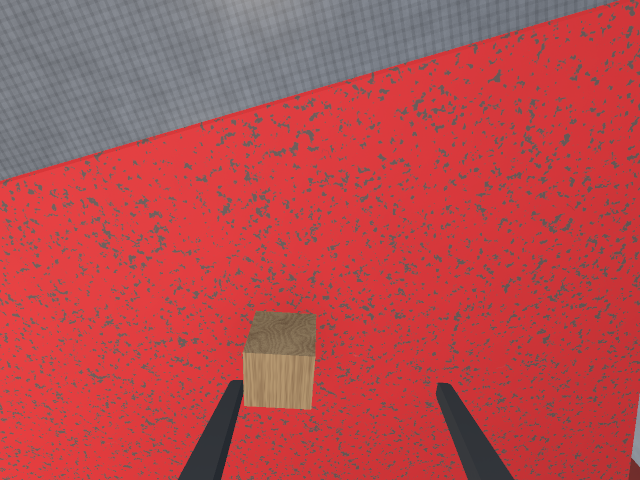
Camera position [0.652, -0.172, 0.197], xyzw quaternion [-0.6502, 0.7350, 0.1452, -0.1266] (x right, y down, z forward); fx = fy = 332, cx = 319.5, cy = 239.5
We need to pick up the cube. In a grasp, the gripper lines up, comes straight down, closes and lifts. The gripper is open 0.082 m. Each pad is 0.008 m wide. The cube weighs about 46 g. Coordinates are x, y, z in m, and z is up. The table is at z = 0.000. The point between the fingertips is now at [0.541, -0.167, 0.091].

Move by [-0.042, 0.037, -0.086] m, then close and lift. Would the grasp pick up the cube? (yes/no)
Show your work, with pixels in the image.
Open fingertips: [230, 340] and [345, 342]
Their height above the table: 0.005 m
Way in: clear.
The fingers overlap it by 0.038 m from their tips.
Width at the pads: 0.042 m
Once gripped, the pads press on it head-on.
Weight: about 46 g
Center of mass: [282, 357], 0.000 m horizontally from the middle of where it's gripped
The pads can hold that.
Answer: yes
